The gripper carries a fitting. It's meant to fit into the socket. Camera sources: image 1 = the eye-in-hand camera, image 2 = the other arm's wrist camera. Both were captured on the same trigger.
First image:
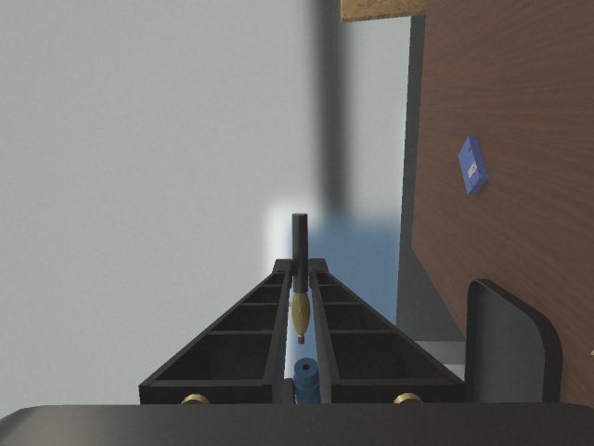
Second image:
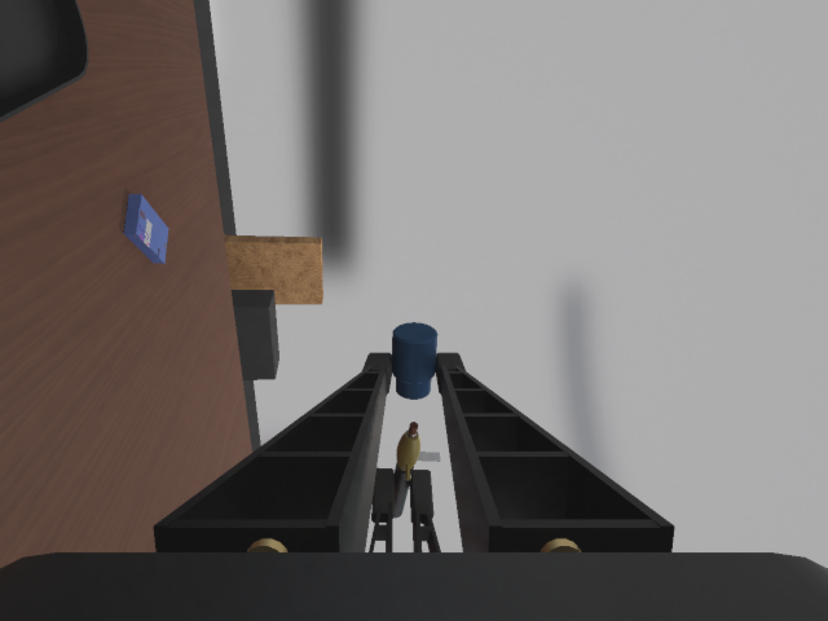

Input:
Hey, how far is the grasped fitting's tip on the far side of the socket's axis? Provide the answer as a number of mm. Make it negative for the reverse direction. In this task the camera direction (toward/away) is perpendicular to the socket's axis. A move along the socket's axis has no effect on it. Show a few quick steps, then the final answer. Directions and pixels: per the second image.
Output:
The second image: leading end at (414, 425), socket at (413, 389)
The first image: leading end at (301, 342), socket at (306, 367)
Let g be the gap along the axis, d the offset away from the second image's camera, and s the offset to the right in the second image
s ≈ 0.9 mm
In the second image it looks 14.9 mm out along the axis: 0.82 g - 0.57 d = 14.9
In the first image it looks 12.7 mm out along the axis: 0.67 g + 0.74 d - 0.01 s = 12.7
Solving: g = 18.5 mm, d = 0.4 mm
Answer: 0.4

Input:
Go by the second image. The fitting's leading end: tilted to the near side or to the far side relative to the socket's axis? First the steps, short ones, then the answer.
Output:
Leading end at (414, 425)
50 mm back along its center line: (400, 487)
If it were straight, that would be at (411, 510)
The difference has a component of 20.0 px to the far side
At about 1.68 px/mm, that's 20.0 / 1.68 = 11.9 mm
Its back end leans asin(11.9 / 50) = 14° that way, so its leading end points to the near side
Answer: Near side

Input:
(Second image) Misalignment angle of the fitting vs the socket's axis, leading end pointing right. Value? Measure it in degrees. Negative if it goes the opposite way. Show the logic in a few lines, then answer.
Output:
Leading end at (414, 425)
50 mm back along its center line: (400, 487)
If it were straight, that would be at (411, 510)
The difference has a component of 11.9 px left
At about 2.08 px/mm, that's 11.9 / 2.08 = 5.7 mm
Its back end leans asin(5.7 / 50) = 7° that way, so its leading end points right
Answer: 7

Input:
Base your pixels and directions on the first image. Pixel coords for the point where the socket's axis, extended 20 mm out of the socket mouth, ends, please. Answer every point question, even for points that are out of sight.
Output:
(302, 340)

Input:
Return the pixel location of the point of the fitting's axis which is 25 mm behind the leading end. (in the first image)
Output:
(300, 300)

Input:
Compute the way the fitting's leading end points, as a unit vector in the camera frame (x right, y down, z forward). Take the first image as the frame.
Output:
[0.01, 0.99, 0.15]

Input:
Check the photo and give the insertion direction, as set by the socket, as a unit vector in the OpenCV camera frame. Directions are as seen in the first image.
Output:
[0.11, 0.92, 0.39]

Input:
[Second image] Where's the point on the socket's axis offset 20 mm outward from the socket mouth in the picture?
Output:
(411, 428)

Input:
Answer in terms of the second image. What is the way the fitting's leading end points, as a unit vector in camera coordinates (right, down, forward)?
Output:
[0.14, -0.77, -0.62]

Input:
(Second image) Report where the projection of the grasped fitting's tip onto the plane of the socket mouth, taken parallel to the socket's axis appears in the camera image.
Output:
(415, 388)

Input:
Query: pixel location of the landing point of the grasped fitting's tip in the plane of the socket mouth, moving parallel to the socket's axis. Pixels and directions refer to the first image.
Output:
(304, 366)
